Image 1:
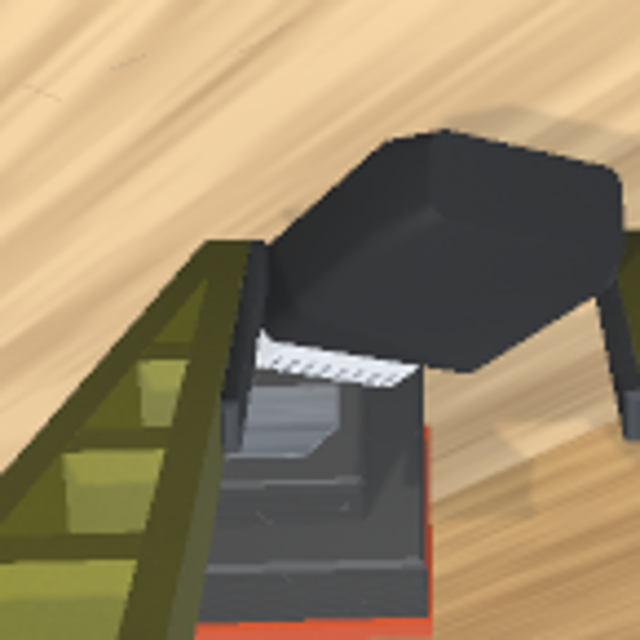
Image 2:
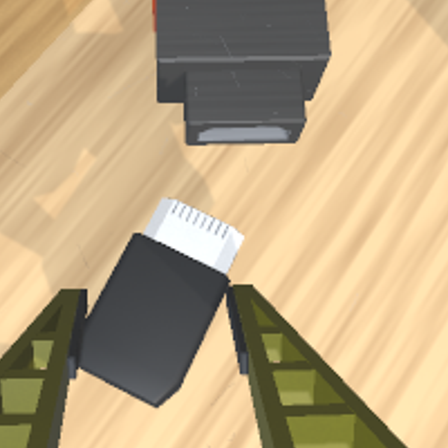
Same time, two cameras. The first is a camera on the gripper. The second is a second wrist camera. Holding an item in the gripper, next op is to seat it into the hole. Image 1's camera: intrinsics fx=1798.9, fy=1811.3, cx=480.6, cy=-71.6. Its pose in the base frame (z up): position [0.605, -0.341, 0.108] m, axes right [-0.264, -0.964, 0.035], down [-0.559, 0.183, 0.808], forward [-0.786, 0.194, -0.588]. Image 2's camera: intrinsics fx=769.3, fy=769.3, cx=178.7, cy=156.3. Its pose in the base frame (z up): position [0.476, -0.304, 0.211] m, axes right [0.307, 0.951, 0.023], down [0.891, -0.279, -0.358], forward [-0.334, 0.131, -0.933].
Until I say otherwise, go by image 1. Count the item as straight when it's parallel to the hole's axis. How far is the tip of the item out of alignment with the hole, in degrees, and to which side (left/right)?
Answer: 26.5 degrees, left
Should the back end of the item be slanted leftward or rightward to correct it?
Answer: It should be slanted leftward.
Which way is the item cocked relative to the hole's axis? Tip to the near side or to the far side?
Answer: Far side
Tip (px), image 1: (324,345)
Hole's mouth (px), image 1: (238,422)
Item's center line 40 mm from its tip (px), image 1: (502,212)
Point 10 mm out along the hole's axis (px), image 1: (229,390)
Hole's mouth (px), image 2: (244,134)
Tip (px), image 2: (203,217)
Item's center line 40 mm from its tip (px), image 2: (127,364)
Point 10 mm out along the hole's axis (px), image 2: (246,170)
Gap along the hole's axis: 22.3 mm
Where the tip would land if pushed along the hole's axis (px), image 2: (199,134)
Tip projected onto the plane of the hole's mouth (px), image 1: (334,419)
